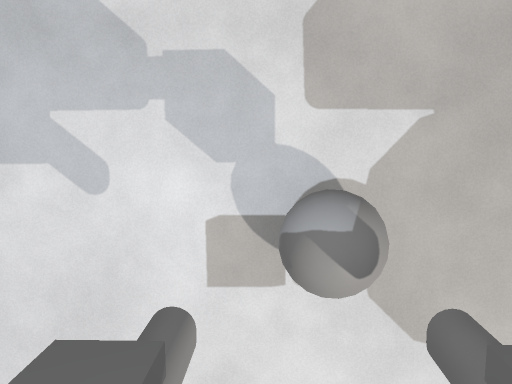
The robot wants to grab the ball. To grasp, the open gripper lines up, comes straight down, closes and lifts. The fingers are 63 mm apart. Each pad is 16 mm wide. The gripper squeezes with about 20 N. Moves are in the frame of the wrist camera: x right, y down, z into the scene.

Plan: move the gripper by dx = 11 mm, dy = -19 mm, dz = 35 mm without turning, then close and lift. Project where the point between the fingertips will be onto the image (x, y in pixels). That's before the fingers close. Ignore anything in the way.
(327, 247)

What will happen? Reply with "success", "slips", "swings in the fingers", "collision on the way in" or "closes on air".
success

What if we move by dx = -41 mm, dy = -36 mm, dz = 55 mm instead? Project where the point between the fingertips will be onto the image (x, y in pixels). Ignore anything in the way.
(193, 199)

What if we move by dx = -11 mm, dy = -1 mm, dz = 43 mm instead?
(266, 291)

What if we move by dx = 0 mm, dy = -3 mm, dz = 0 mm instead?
(309, 320)

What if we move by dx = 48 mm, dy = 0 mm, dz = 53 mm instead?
(407, 287)

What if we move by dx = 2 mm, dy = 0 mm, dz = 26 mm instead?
(305, 305)

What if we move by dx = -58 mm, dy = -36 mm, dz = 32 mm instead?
(137, 199)

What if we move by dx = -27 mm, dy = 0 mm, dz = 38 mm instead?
(222, 296)
